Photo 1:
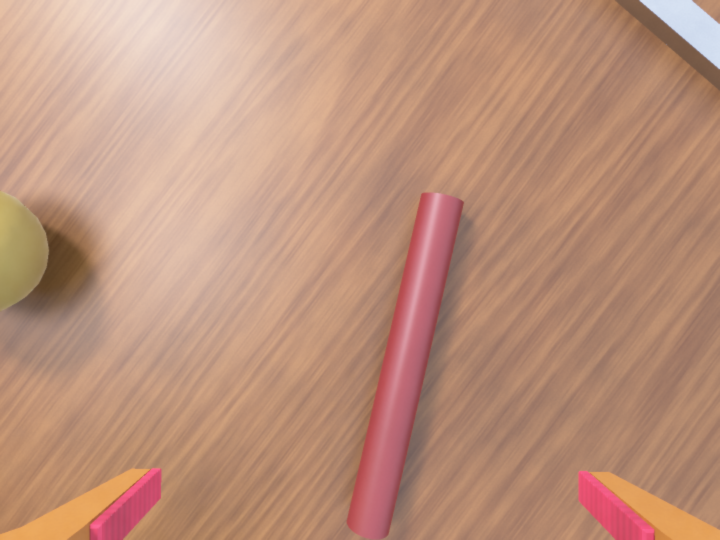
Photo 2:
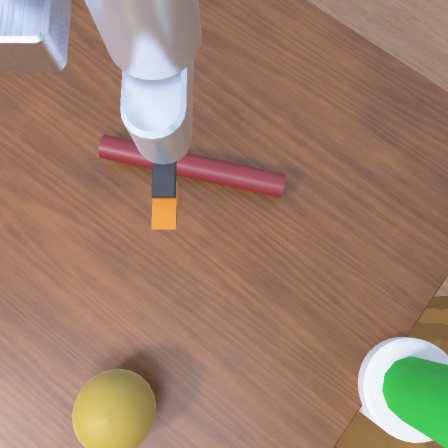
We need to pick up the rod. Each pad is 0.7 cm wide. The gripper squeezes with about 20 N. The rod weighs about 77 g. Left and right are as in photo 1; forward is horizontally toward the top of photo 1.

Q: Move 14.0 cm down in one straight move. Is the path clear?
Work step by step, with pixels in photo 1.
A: Path of the gripper's tip: (368, 484) to (366, 367)
Height above the table: 15.8 cm to 1.8 cm
Nothing is in the way.
Answer: Yes.
